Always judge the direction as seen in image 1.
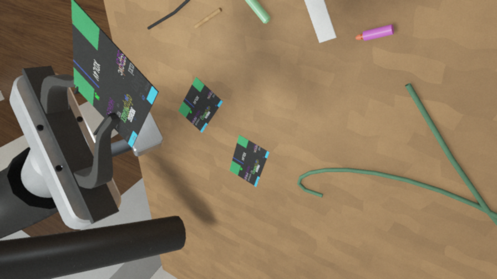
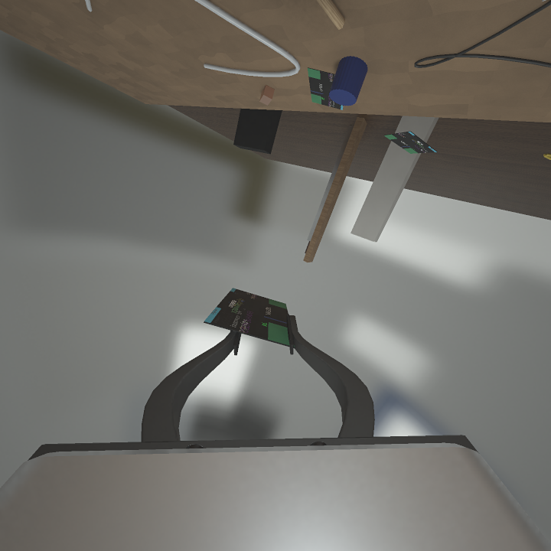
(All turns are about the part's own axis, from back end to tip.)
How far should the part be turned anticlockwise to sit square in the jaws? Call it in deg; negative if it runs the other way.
-17
